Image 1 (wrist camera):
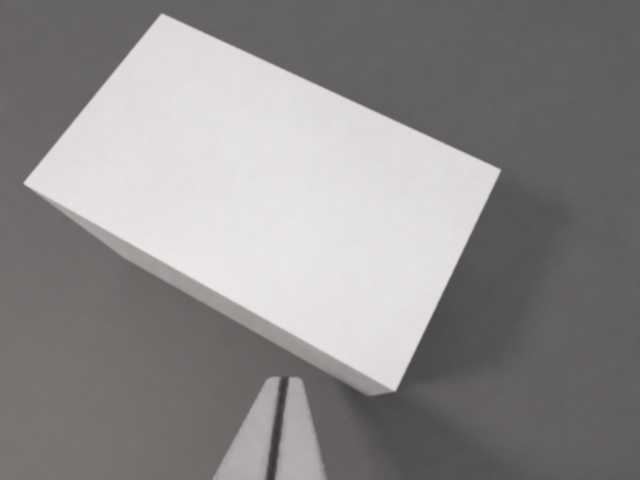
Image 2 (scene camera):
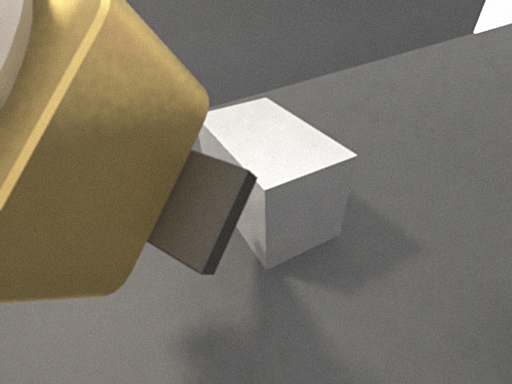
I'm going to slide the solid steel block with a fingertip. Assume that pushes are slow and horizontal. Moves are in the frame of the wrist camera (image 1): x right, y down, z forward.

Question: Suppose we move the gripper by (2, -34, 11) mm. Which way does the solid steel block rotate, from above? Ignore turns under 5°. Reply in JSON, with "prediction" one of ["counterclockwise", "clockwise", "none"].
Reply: {"prediction": "counterclockwise"}
